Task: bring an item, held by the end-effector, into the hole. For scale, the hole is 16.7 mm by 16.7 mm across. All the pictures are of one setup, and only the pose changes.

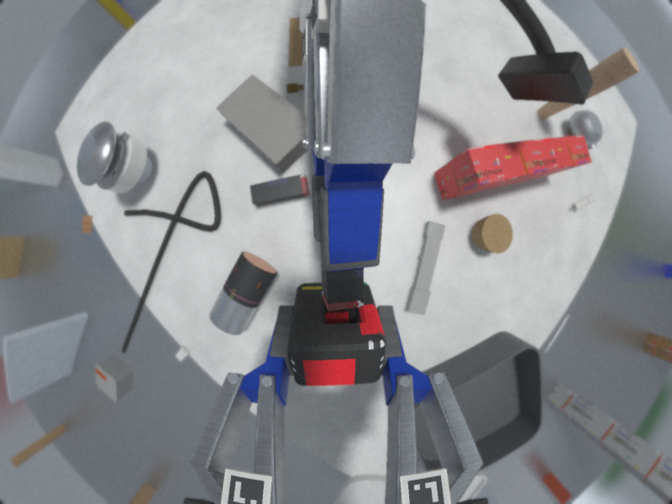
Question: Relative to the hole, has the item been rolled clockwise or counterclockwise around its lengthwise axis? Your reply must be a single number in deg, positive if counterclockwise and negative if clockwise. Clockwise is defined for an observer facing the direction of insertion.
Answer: 8.8
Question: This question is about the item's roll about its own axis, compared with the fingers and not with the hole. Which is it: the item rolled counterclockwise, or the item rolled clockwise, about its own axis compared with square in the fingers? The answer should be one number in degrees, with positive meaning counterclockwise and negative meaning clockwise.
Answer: -0.1
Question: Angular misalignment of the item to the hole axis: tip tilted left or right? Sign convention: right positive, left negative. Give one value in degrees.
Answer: 0.8
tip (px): (341, 301)
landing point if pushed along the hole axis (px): (341, 310)

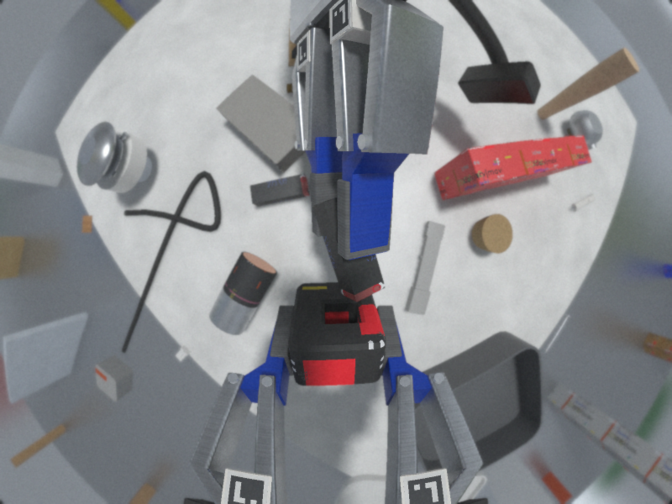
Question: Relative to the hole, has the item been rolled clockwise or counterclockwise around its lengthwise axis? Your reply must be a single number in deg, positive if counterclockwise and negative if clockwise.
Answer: 22.7
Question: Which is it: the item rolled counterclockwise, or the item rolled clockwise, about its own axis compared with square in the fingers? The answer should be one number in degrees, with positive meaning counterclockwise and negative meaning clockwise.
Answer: 1.8
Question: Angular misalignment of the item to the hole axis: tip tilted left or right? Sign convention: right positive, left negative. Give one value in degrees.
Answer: 18.2
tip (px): (363, 291)
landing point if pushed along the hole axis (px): (362, 304)

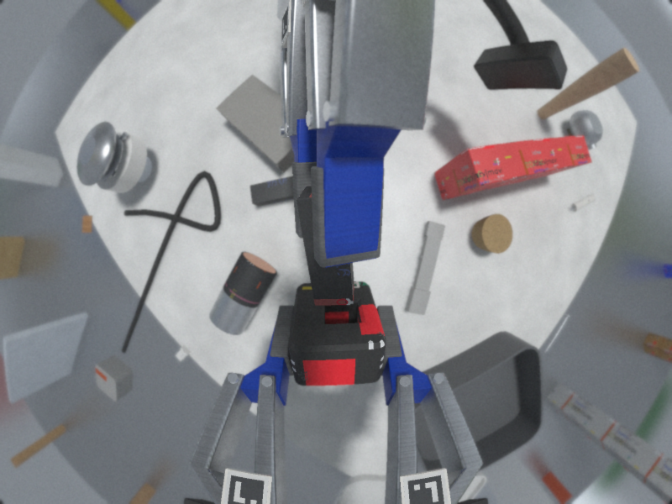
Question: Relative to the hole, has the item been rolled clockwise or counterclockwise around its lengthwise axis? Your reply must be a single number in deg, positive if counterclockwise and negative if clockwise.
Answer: -7.5
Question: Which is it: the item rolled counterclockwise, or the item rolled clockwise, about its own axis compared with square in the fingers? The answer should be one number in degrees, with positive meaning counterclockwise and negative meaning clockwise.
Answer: -25.9
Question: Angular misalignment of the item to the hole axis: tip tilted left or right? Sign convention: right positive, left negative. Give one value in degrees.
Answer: 4.8
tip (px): (335, 293)
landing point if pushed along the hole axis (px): (335, 317)

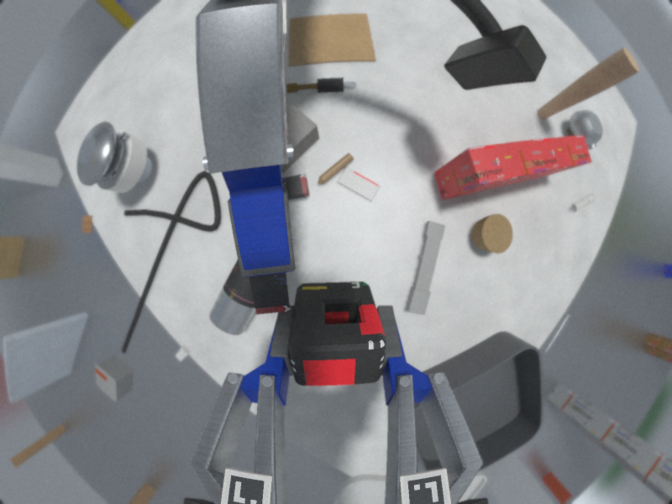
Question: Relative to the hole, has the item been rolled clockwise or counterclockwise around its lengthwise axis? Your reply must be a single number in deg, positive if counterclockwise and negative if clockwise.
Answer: 9.8
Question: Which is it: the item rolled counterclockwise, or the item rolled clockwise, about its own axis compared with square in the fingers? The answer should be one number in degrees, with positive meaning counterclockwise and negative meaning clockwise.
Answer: 0.0
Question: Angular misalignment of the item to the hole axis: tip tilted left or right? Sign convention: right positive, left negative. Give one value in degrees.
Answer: 0.0
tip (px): (273, 303)
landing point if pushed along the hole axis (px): (274, 309)

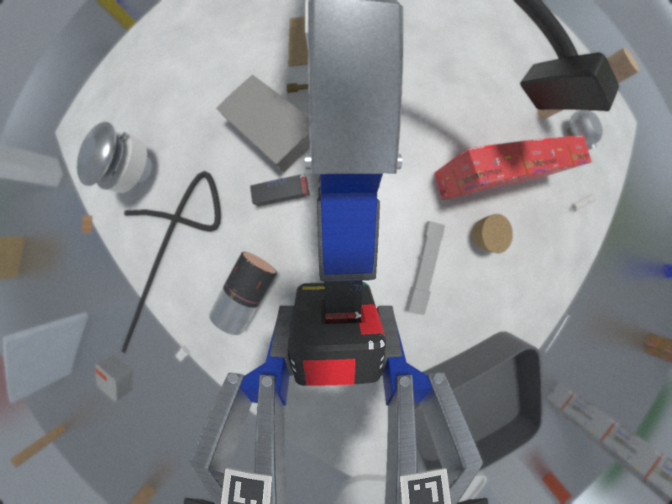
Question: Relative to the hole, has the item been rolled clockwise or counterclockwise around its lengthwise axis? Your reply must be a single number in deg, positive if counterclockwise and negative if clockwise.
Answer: 0.0
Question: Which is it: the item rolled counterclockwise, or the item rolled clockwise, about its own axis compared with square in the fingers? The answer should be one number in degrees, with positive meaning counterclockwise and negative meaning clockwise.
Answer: 0.0
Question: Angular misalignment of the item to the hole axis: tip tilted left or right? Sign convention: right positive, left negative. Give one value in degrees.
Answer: 0.0
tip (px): (342, 309)
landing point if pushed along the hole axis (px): (342, 310)

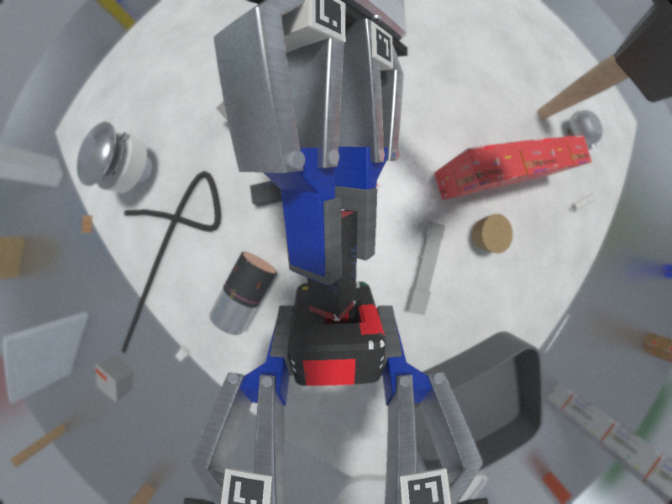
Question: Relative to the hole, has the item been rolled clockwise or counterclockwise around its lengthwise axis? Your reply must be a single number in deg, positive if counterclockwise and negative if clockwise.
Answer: -33.6
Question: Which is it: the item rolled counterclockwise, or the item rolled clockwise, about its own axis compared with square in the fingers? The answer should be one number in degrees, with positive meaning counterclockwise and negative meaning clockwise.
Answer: 6.2
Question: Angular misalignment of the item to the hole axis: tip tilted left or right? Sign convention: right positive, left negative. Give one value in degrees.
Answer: 0.0
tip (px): (332, 308)
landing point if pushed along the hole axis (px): (333, 310)

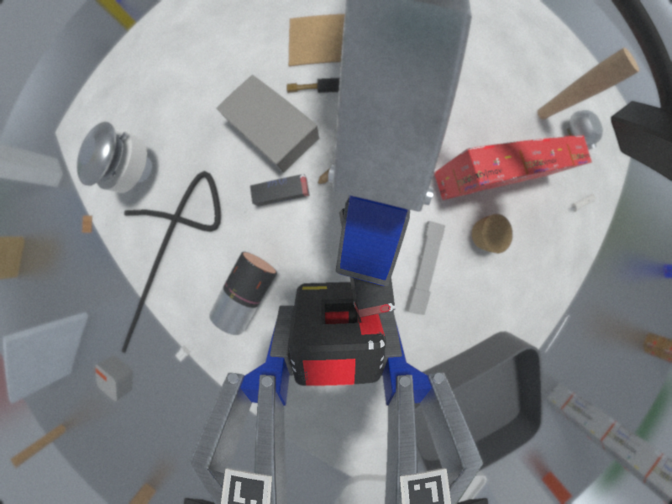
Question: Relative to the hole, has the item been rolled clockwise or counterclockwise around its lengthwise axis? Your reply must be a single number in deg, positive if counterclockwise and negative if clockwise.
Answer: 2.9
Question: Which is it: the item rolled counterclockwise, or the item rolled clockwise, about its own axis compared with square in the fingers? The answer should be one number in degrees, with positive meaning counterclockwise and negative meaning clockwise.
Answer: 26.5
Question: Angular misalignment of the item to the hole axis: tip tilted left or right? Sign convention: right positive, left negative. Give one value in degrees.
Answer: 10.6
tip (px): (374, 308)
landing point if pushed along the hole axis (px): (373, 316)

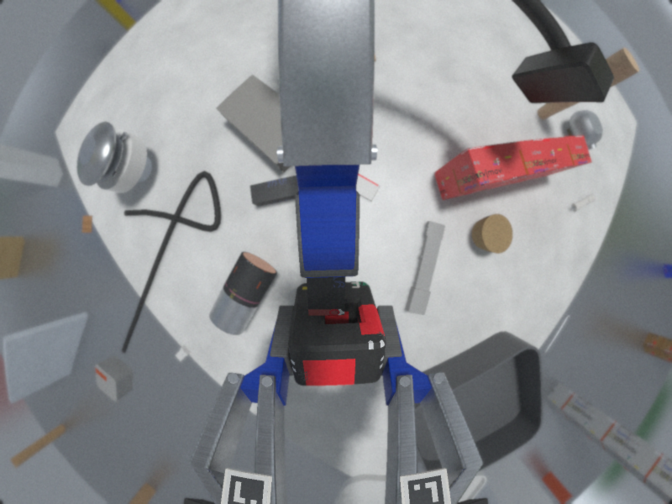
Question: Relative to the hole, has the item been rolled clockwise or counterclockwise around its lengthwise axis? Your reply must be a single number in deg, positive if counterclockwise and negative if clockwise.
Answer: 0.0
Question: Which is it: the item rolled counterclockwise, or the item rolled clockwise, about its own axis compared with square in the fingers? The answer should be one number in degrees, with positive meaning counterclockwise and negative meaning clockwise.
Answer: 0.0
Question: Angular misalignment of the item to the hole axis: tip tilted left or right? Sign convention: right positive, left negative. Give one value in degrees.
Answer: -1.1
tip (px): (326, 305)
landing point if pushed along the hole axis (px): (326, 311)
